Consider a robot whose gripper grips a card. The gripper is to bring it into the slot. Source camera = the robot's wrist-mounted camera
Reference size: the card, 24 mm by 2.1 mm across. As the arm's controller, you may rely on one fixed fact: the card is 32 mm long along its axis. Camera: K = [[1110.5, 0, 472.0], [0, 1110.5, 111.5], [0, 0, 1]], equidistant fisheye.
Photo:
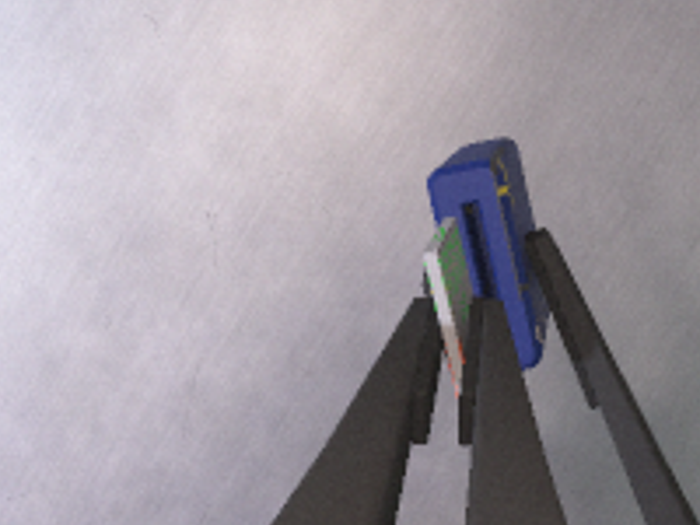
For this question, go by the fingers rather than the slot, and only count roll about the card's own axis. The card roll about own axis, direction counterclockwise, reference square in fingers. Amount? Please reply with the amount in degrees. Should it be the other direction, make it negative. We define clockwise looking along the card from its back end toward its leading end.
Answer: 14
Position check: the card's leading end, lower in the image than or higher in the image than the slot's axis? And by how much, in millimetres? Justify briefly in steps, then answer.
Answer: Leading end at [465, 283], slot at [484, 265]
Gap along the axis ≈ 22.0 mm
Pushed straight in, it lands at [478, 258]
Its miss has a component of 7.6 px up in the image
Scale that way ≈ 5.06 px/mm
Offset = 7.6 / 5.06 = 1.5 mm
Final answer: 1.5 mm higher
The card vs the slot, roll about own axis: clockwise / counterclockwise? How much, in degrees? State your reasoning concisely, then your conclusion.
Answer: Across its leading end, its midline runs from [459, 284] to [471, 282]
Matched to the slot, that would run from [459, 284] to [471, 282]
So it's rolled about 0°
Final answer: 0°
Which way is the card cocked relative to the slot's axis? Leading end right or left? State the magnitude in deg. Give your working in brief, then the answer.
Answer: Leading end at [465, 283]
30 mm back along its center line: [449, 327]
If it were straight, that would be at [441, 328]
The difference has a component of 8.1 px right
At about 6.74 px/mm, that's 8.1 / 6.74 = 1.2 mm
Its back end leans asin(1.2 / 30) = 2° that way, so its leading end points left
Final answer: 2° left
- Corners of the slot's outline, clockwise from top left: [462, 205], [477, 202], [505, 324], [490, 327]
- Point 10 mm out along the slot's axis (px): [478, 277]
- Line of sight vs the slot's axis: 13°
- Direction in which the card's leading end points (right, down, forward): [0.07, -0.07, 1.00]
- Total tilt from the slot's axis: 2°
